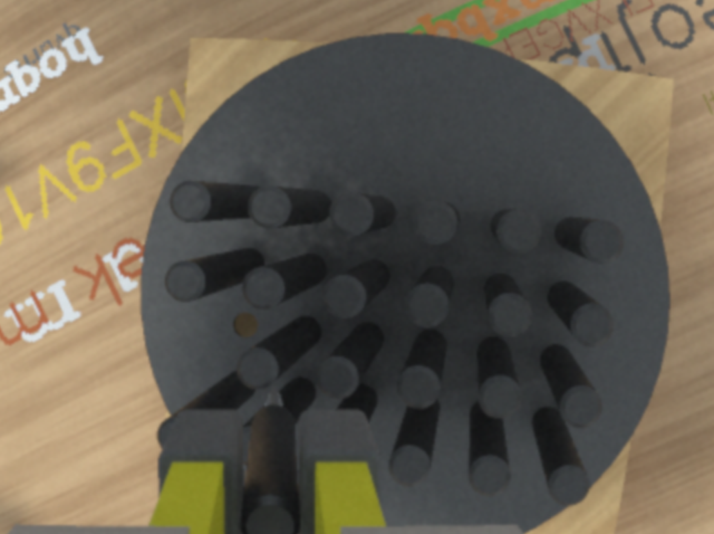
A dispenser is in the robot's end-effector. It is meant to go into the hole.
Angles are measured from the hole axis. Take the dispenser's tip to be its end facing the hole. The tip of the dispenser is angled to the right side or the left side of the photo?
It is angled to the left side.

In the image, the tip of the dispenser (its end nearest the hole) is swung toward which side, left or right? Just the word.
left

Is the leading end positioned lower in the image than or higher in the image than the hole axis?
Lower

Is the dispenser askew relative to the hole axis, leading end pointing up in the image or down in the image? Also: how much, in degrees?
Up, 0.7 degrees
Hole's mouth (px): (245, 324)
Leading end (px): (274, 388)
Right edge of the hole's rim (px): (257, 325)
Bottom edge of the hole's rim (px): (245, 337)
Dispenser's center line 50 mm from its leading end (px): (272, 444)
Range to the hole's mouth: 25.3 cm
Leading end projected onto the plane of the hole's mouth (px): (296, 368)
